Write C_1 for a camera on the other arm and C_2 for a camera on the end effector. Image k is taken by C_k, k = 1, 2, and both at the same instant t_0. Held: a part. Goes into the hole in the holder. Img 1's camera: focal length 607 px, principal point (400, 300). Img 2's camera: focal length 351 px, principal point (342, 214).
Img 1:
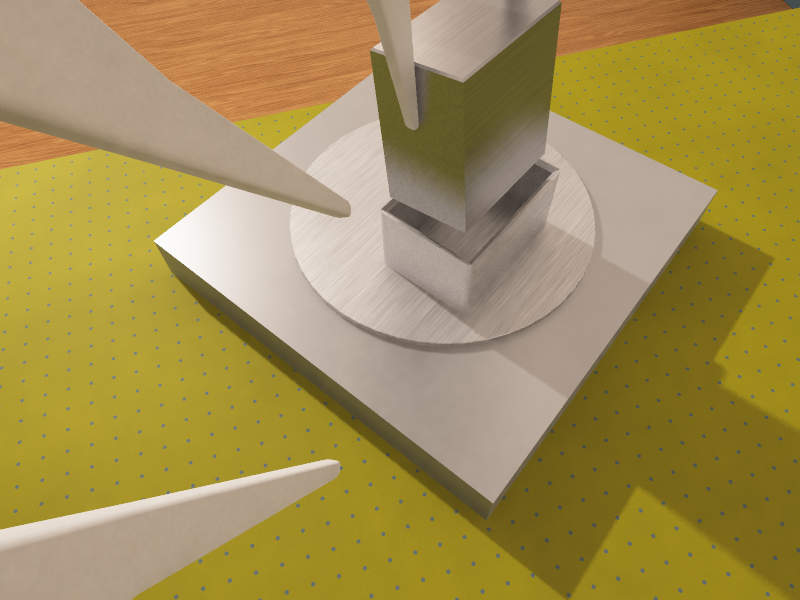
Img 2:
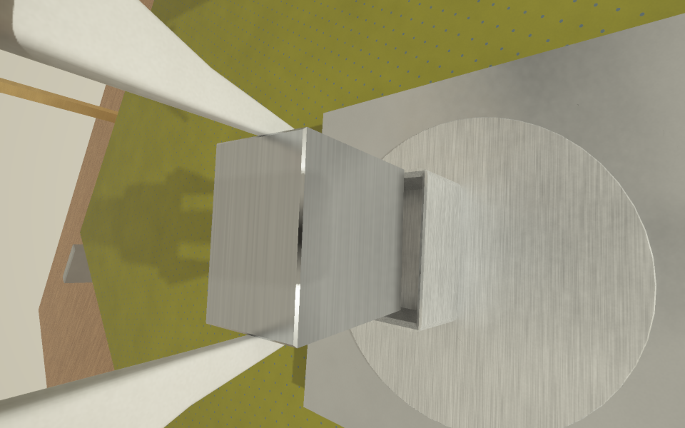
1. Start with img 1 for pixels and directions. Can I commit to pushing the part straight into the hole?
No. Tilt the part's tail end 5.0° right and 5.4° toward the camera, pivoting on its leading end. Shift the part 1.9 mm right and 2.7 mm away from the camera. Then push it straight in.
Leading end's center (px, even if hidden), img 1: (468, 176)
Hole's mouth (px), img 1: (472, 188)
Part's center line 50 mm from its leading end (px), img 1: (467, 60)
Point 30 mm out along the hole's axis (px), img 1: (478, 133)
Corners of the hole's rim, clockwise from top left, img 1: (387, 208), (473, 128), (553, 169), (469, 258)
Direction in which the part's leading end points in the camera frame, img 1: [0.09, 0.63, 0.77]
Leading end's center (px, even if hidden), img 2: (363, 237)
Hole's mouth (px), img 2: (376, 246)
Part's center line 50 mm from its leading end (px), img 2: (282, 234)
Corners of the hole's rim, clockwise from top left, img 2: (344, 182), (420, 175), (414, 324), (337, 307)
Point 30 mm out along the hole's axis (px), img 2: (330, 243)
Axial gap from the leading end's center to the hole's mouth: 9.7 mm
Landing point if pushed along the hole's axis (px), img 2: (376, 238)
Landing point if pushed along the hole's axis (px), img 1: (466, 193)

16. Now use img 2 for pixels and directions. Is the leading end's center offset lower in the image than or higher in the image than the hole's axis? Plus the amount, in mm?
Higher, 3.3 mm

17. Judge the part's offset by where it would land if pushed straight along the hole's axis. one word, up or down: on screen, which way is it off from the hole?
up
